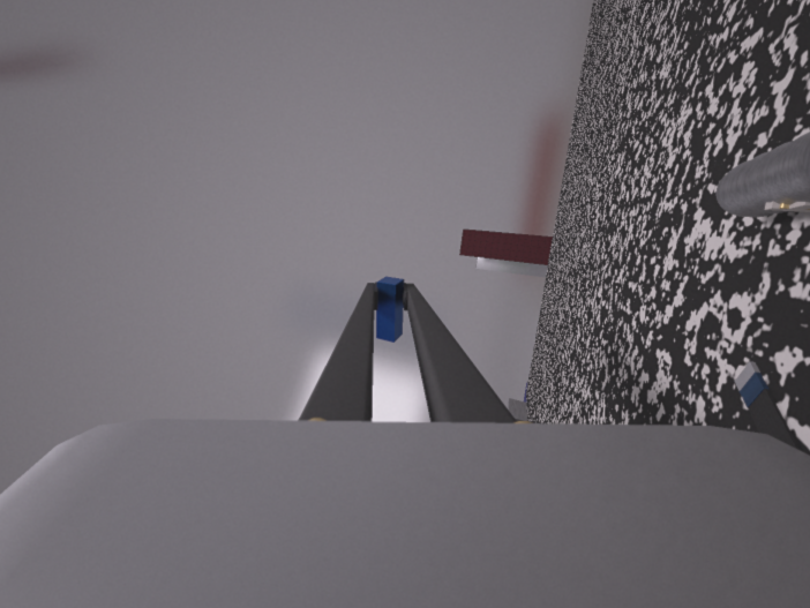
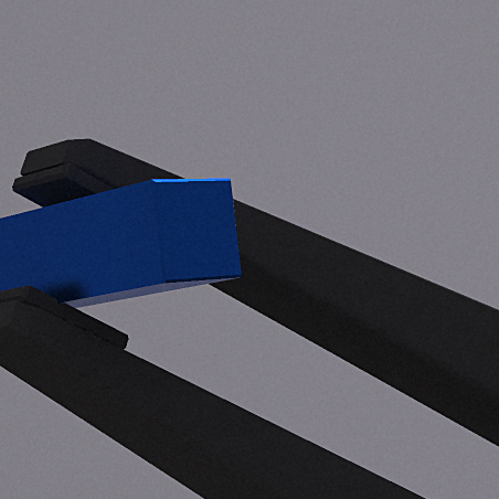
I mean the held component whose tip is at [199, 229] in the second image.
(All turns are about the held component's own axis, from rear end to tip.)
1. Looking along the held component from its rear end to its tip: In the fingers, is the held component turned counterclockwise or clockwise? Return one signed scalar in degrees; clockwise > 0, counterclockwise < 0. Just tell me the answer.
27.4

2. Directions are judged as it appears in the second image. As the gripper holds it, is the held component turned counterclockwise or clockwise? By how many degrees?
Counterclockwise, 27.4°

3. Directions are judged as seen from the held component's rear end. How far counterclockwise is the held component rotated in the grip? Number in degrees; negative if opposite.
-27.4

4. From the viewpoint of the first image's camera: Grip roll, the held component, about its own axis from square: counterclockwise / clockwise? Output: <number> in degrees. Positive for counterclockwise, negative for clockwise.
-27.4
